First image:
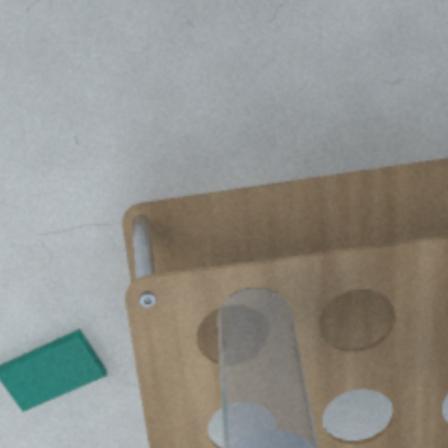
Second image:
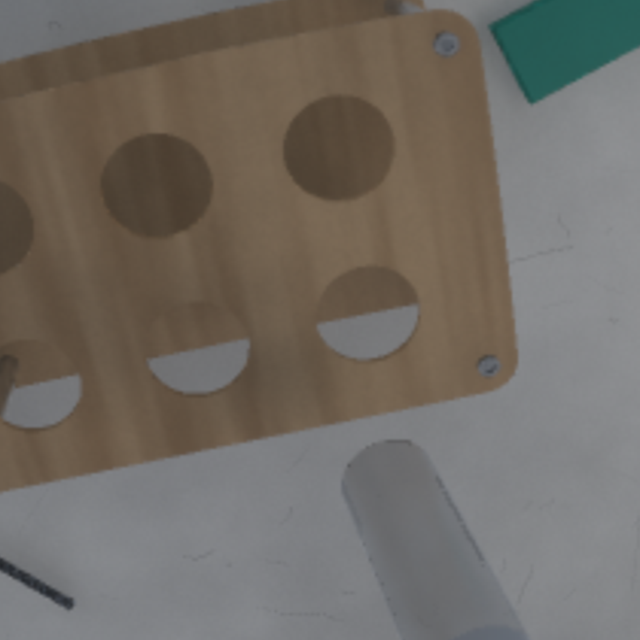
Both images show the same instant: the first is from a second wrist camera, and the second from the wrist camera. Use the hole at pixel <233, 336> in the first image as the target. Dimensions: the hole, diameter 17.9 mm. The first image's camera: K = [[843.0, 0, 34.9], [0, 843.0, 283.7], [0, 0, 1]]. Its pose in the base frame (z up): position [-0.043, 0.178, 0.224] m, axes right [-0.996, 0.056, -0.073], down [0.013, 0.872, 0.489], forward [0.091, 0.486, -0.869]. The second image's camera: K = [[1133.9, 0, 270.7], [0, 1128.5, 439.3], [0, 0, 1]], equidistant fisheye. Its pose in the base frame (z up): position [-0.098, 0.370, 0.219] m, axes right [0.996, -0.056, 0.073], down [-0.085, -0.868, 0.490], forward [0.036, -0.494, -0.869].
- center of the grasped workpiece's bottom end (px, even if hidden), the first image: (254, 316)
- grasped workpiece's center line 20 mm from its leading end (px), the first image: (260, 369)
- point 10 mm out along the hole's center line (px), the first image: (238, 359)
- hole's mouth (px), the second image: (368, 315)
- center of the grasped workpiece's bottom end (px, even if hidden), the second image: (387, 478)
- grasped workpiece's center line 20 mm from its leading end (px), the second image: (420, 548)
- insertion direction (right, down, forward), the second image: [-0.07, -0.49, 0.87]
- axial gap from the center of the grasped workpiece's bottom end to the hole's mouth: 22 mm
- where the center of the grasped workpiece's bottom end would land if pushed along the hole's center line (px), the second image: (367, 414)
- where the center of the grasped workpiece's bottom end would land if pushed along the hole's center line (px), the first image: (240, 268)
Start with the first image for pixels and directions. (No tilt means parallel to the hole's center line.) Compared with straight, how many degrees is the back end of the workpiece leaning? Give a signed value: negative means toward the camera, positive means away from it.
-2°
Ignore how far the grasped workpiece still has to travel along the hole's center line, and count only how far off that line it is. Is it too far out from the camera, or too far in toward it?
Too far in toward the camera, 18 mm.
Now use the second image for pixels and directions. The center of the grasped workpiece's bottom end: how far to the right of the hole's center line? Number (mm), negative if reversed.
-6
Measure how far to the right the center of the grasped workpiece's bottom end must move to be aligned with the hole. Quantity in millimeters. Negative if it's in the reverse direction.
6
